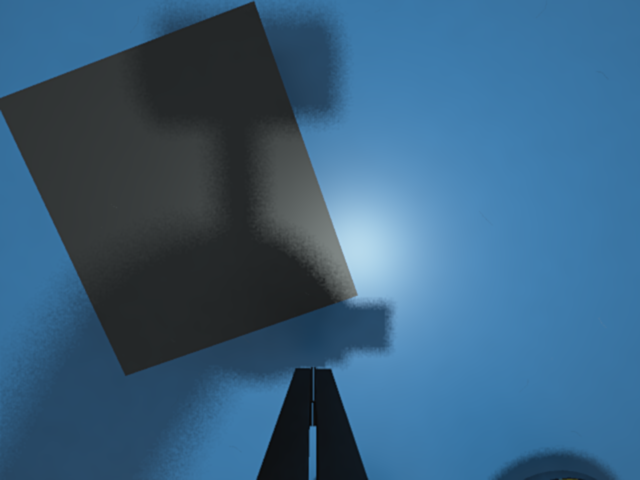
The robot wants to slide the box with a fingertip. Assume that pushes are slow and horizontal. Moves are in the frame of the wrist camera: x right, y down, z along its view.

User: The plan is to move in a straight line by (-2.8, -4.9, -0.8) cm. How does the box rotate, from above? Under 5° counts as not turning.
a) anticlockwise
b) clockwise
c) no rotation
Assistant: c

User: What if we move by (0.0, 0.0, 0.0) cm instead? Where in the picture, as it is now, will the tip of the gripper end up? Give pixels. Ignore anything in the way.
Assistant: (313, 378)
